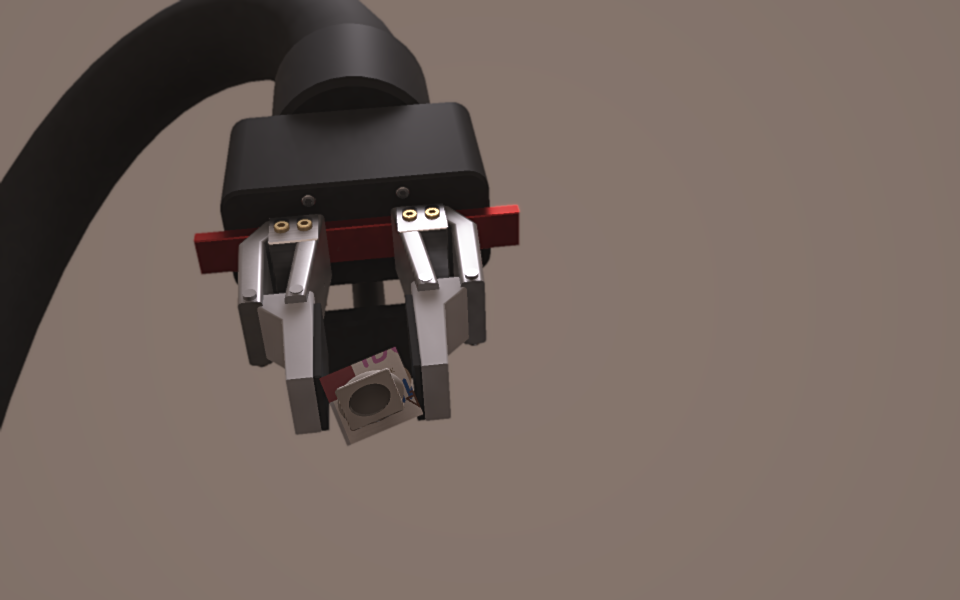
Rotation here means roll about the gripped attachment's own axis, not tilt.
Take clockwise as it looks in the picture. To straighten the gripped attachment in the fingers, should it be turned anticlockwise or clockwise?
clockwise
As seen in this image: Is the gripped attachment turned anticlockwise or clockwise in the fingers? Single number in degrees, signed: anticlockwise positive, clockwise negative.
+17
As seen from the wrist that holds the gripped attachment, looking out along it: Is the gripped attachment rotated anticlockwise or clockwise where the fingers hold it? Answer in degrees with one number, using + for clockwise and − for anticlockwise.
+17
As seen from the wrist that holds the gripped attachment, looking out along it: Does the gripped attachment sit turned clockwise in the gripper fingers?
yes
